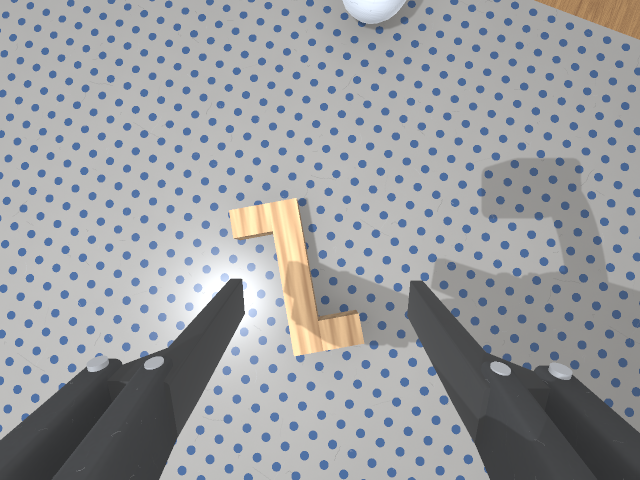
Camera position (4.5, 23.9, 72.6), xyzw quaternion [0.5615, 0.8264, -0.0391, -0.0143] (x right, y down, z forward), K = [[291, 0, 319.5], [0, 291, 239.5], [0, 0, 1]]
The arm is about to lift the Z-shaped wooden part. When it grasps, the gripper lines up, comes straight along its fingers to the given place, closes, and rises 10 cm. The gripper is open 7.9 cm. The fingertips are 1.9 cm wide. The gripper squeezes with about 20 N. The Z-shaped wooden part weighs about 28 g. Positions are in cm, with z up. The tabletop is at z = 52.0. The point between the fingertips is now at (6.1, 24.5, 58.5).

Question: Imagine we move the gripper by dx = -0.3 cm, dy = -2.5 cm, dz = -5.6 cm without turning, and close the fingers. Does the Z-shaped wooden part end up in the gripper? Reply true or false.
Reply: true

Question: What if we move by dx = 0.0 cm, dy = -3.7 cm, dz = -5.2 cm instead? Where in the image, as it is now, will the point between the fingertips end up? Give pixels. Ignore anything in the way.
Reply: (273, 267)

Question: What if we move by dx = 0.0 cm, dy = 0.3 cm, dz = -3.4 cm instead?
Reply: (330, 292)

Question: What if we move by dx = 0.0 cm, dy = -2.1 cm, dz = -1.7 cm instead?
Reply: (288, 279)

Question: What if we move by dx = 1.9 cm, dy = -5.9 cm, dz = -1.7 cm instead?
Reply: (211, 286)
